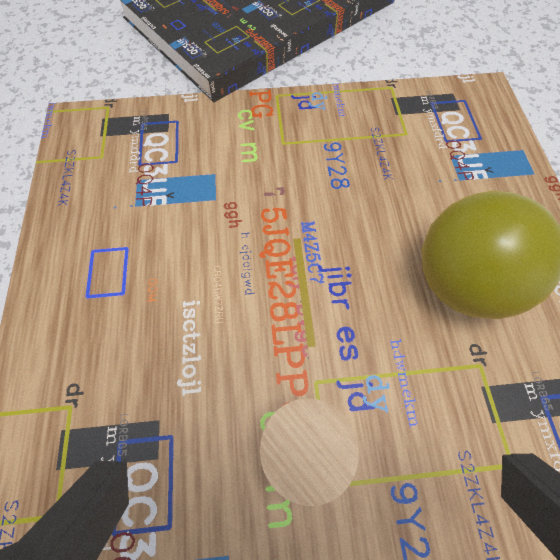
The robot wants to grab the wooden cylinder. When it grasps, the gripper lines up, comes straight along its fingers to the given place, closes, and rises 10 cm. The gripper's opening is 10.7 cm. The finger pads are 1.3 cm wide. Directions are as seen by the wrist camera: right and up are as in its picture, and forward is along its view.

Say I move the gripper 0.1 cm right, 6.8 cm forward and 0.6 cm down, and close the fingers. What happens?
It's held firmly, and lifts cleanly.

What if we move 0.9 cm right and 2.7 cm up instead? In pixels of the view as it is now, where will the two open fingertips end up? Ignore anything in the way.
[161, 389] and [531, 383]

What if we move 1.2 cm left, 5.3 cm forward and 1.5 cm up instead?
[150, 382] and [402, 377]

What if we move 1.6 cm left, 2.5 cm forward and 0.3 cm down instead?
[109, 452] and [413, 447]

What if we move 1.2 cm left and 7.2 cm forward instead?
[163, 403] and [389, 399]

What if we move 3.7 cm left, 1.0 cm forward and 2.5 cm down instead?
[21, 546] and [364, 539]

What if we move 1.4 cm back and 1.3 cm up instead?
[106, 461] and [532, 453]
